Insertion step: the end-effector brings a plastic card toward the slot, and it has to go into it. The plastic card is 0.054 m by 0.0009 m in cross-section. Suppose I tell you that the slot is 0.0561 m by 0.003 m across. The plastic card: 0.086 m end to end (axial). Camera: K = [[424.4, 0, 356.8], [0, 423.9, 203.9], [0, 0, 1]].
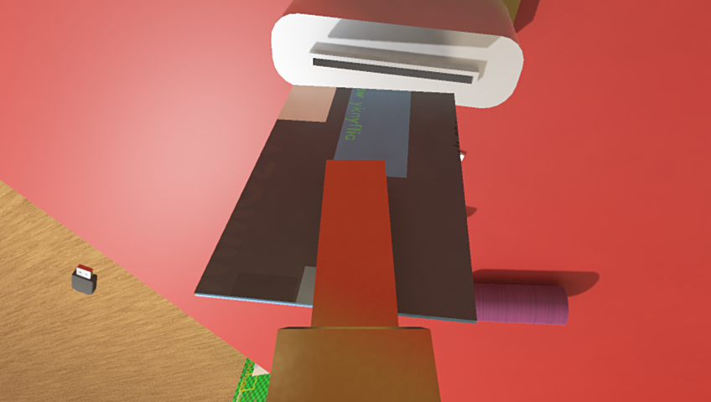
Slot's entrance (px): [391, 70]
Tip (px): [372, 89]
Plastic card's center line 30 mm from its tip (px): [363, 140]
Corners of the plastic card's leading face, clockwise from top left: [297, 84], [450, 92], [449, 95], [298, 86]
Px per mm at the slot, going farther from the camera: 2.7
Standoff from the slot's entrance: 10 mm
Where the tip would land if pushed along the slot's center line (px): [375, 75]
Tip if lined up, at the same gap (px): [389, 84]
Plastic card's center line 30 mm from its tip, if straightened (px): [361, 141]

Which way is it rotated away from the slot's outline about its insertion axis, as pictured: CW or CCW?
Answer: CCW

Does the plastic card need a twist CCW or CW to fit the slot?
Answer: It needs a 4° twist CW.

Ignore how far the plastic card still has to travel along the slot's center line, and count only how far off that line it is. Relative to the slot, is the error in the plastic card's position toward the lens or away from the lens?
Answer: Away from the lens
